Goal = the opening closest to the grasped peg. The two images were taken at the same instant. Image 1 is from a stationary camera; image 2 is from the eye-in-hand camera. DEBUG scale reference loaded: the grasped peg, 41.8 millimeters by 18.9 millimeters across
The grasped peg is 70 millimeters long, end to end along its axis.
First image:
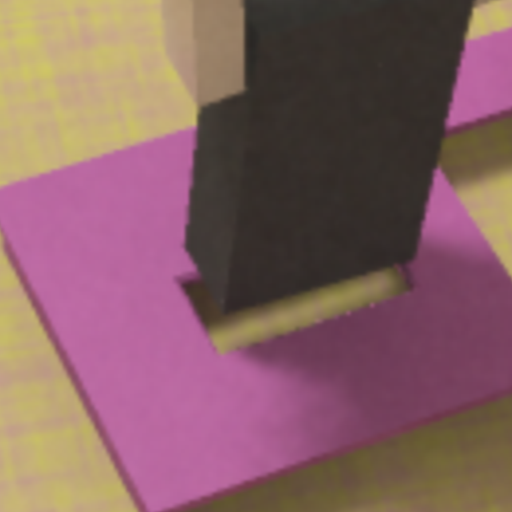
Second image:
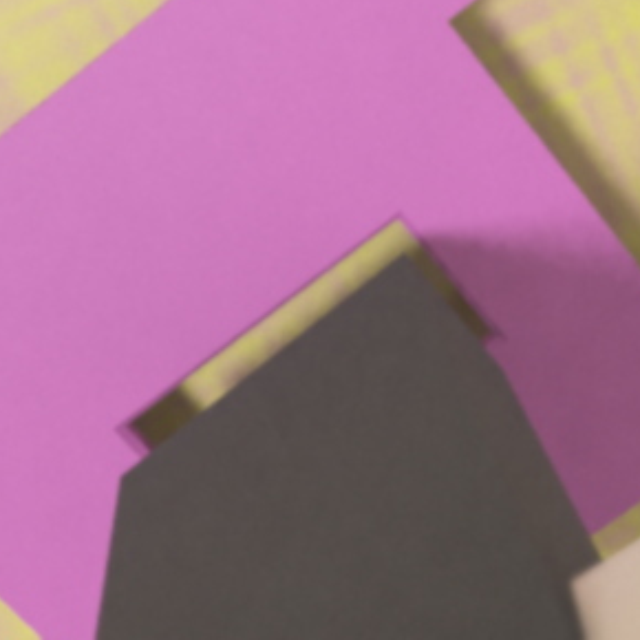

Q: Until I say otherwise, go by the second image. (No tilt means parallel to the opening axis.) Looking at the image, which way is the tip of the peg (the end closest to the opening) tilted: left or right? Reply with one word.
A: left
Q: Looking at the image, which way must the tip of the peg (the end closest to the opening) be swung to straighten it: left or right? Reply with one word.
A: right
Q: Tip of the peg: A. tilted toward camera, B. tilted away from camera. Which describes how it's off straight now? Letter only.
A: B
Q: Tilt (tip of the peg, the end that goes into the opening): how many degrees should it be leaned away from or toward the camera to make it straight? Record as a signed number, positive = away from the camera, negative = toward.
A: -3°
